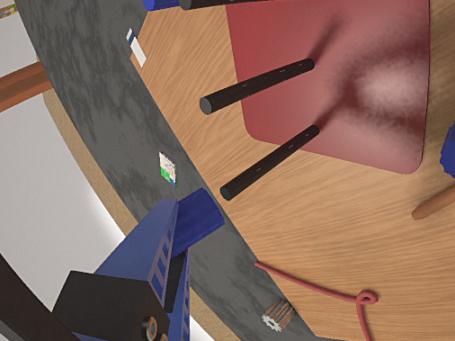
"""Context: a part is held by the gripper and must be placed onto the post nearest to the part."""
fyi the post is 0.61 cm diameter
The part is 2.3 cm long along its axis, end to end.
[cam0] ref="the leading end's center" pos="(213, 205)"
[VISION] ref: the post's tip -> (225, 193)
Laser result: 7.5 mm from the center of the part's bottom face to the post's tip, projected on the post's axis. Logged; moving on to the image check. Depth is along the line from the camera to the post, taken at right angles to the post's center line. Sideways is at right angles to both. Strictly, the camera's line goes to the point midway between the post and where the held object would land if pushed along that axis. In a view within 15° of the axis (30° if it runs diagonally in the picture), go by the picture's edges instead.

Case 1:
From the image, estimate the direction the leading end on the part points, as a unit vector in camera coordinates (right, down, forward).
[0.79, -0.49, 0.37]
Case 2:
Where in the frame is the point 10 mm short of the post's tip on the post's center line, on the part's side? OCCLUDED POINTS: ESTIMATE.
(205, 208)
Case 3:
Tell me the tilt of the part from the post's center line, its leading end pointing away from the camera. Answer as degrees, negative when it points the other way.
-18
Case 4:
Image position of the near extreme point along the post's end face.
(228, 191)
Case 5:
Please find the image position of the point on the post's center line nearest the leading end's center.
(210, 204)
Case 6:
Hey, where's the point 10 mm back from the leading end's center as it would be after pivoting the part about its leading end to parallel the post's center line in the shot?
(192, 221)
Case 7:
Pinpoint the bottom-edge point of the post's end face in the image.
(230, 200)
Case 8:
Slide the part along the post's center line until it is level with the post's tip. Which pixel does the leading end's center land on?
(227, 195)
